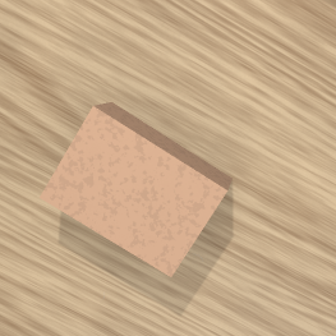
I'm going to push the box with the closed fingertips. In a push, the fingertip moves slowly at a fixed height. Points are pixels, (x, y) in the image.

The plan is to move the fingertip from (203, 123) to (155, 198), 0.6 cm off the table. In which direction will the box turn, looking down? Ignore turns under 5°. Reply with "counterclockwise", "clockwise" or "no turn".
clockwise
